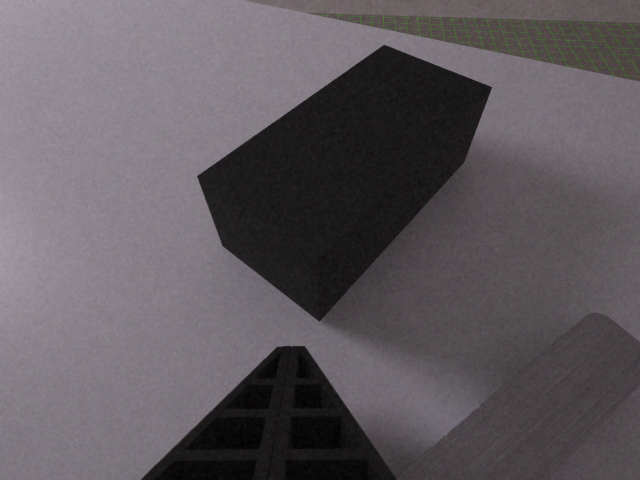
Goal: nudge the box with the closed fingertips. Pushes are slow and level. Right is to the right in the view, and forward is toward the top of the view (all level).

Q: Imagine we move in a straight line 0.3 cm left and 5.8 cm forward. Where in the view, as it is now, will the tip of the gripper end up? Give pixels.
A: (289, 220)

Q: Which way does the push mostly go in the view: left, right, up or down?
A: up

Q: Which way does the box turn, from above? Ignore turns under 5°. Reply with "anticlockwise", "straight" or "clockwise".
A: clockwise

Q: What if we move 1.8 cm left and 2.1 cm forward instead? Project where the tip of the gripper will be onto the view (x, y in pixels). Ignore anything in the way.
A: (242, 305)
